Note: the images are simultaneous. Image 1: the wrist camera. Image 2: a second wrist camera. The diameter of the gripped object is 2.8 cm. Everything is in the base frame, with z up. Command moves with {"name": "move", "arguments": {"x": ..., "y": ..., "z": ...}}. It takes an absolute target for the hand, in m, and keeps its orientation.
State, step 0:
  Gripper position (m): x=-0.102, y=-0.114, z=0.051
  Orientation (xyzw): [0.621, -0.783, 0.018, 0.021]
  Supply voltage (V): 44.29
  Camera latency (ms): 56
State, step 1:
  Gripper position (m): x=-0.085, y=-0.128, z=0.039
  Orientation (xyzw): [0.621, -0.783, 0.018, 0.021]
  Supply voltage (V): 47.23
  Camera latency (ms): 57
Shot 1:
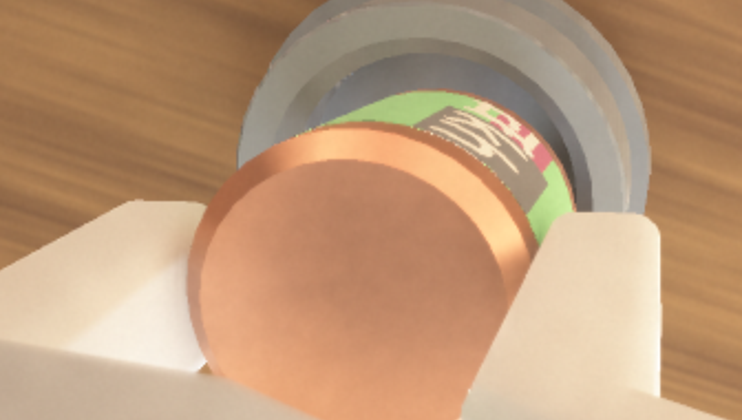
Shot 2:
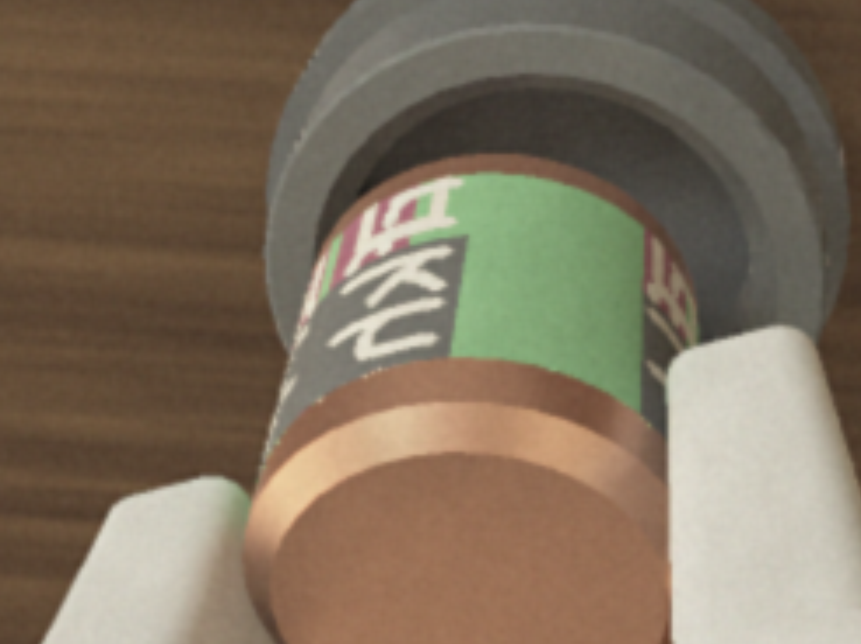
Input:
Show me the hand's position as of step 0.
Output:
x=-0.102, y=-0.114, z=0.051
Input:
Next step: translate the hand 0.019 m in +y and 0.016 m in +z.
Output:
{"name": "move", "arguments": {"x": -0.085, "y": -0.109, "z": 0.055}}
